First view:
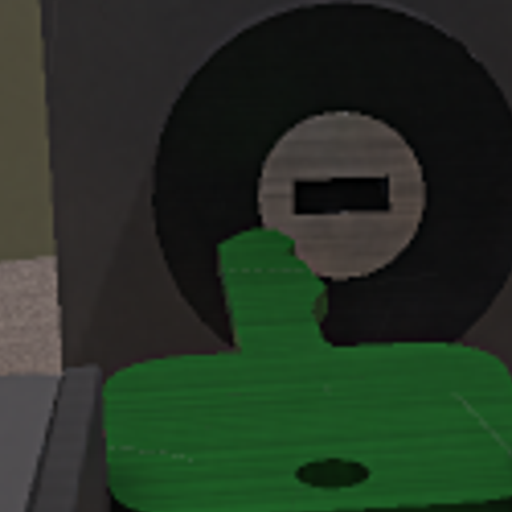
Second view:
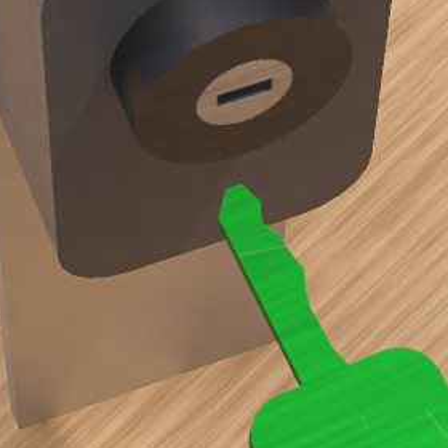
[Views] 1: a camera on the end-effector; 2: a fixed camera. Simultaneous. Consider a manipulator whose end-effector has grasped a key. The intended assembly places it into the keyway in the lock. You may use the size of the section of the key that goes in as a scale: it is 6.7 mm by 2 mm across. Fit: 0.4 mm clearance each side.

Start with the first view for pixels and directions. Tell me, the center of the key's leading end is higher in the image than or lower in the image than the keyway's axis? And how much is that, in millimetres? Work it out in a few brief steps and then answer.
Tip at (262, 242), keyway at (341, 195)
Gap along the axis ≈ 11.8 mm
Pushed straight in, it lands at (260, 215)
Its miss has a component of 19.6 px down in the image
Scale that way ≈ 13.08 px/mm
Offset = 19.6 / 13.08 = 1.5 mm
So: lower, 1.5 mm

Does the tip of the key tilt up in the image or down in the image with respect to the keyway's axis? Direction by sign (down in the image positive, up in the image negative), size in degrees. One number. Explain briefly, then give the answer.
Tip at (262, 242)
30 mm back along its center line: (304, 396)
If it were straight, that would be at (267, 331)
The difference has a component of 65.9 px down in the image
At about 16.48 px/mm, that's 65.9 / 16.48 = 4.0 mm
Its back end leans asin(4.0 / 30) = 8° that way, so its tip points up in the image
So: -8

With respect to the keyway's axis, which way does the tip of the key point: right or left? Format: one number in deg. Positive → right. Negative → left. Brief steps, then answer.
Tip at (262, 242)
30 mm back along its center line: (304, 396)
If it were straight, that would be at (267, 331)
The difference has a component of 37.5 px right
At about 16.76 px/mm, that's 37.5 / 16.76 = 2.2 mm
Its back end leans asin(2.2 / 30) = 4° that way, so its tip points left
So: -4

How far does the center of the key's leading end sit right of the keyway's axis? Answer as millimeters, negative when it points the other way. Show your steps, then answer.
Tip at (262, 242), keyway at (341, 195)
Gap along the axis ≈ 11.8 mm
Pushed straight in, it lands at (260, 215)
Its miss has a component of 80.7 px left
Scale that way ≈ 13.06 px/mm
Offset = 80.7 / 13.06 = 6.2 mm
So: -6.2
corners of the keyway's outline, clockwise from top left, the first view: (292, 179), (389, 176), (390, 211), (293, 215)
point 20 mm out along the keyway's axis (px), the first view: (353, 241)
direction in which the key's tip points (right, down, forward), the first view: [-0.10, -0.39, 0.92]
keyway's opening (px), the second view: (244, 92)
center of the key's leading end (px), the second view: (232, 190)
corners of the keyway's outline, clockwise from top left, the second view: (216, 95), (272, 77), (272, 89), (216, 107)
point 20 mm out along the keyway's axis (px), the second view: (307, 223)
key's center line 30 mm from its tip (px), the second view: (343, 407)
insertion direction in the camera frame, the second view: [-0.37, -0.77, 0.51]
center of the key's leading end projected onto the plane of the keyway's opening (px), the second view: (197, 113)
